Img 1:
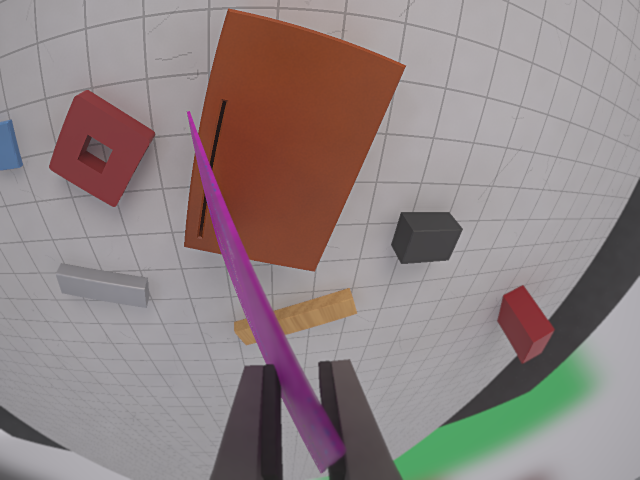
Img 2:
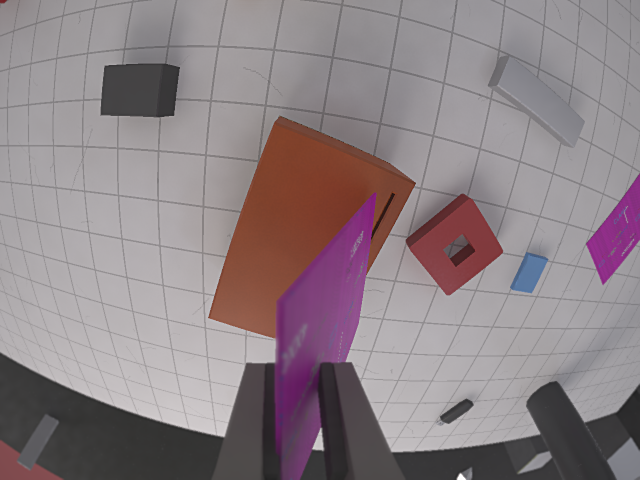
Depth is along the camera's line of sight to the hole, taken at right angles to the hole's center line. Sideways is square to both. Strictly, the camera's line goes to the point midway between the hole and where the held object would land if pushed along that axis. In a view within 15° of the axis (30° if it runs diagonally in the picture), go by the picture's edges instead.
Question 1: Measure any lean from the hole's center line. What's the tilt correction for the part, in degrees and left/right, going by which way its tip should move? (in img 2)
15° left
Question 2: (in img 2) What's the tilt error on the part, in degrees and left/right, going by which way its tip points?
15° right
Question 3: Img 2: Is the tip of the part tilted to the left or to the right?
The tip is tilted to the right.
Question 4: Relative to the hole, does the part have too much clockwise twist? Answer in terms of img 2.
No.
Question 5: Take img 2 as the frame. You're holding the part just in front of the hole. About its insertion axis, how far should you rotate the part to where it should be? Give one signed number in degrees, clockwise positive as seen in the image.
+20°
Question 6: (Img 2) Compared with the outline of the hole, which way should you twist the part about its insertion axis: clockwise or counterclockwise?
Twist it clockwise.
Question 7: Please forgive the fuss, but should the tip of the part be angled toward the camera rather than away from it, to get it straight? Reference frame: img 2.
Yes
